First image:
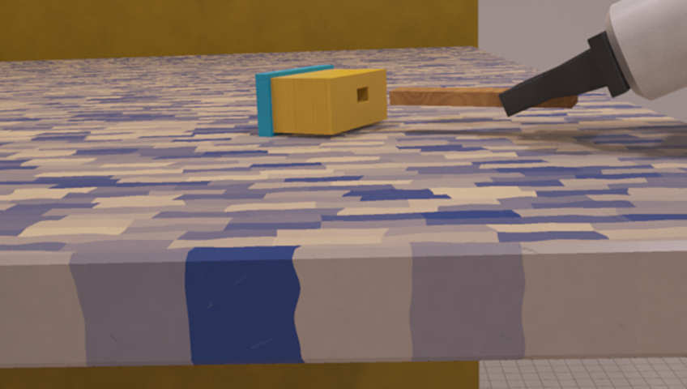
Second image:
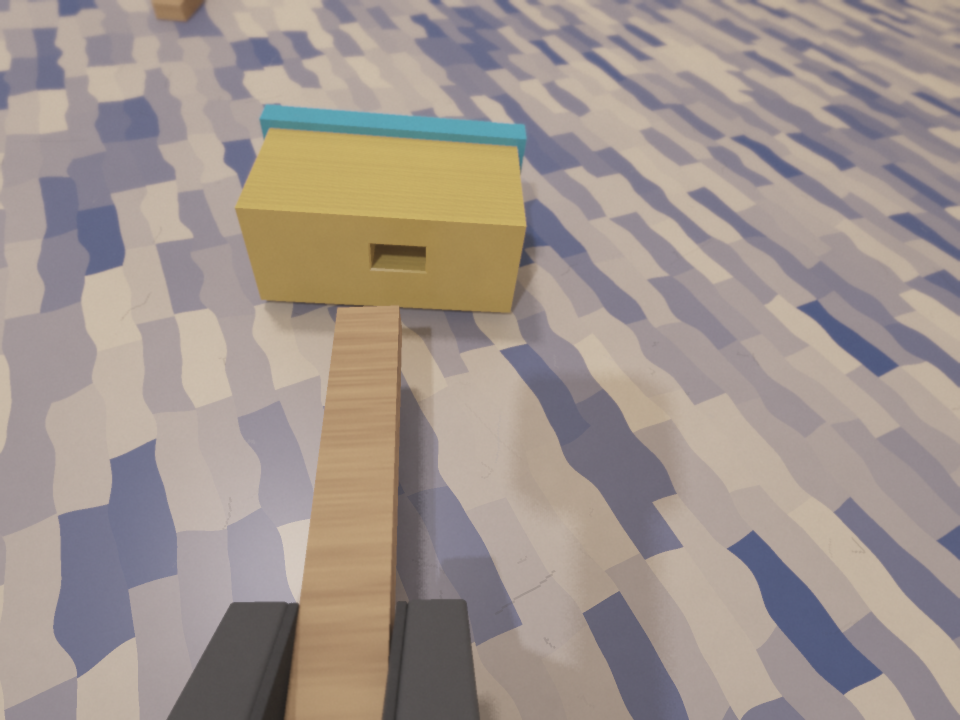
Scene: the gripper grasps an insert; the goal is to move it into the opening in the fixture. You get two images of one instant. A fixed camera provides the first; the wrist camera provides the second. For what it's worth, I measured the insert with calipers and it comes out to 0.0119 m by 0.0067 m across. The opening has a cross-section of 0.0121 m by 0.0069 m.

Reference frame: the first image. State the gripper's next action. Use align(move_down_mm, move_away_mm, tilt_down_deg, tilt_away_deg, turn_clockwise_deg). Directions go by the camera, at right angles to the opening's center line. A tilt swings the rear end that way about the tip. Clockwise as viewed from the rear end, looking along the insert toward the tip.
align(-0.2, 4.1, 0, -3, 4)
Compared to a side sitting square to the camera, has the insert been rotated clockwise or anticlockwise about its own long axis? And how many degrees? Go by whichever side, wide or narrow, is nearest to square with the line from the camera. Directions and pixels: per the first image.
10° anticlockwise
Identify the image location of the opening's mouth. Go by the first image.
(363, 95)
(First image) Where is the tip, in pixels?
(393, 96)
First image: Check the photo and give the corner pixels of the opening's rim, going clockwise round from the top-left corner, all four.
(357, 89), (368, 86), (368, 100), (357, 103)
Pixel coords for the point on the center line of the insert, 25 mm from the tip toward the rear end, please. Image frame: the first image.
(443, 96)
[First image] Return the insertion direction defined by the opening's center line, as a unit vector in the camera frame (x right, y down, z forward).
[-0.88, -0.07, 0.47]
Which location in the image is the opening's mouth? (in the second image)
(398, 258)
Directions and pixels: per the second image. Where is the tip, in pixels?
(370, 316)
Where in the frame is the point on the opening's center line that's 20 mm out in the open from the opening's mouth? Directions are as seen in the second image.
(390, 324)
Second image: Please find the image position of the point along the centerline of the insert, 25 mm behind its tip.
(362, 422)
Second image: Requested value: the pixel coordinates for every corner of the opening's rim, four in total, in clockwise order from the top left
(369, 244), (426, 247), (425, 272), (371, 269)
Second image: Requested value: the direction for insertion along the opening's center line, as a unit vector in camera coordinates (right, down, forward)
[-0.02, -0.77, 0.64]
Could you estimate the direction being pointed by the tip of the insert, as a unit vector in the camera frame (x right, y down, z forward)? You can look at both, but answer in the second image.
[-0.07, -0.77, 0.63]
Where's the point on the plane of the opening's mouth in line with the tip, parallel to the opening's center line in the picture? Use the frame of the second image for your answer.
(379, 256)
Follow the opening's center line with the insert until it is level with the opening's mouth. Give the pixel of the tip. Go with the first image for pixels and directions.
(359, 95)
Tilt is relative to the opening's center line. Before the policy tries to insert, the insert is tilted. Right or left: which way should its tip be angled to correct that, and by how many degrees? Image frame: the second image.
Right, 3 degrees
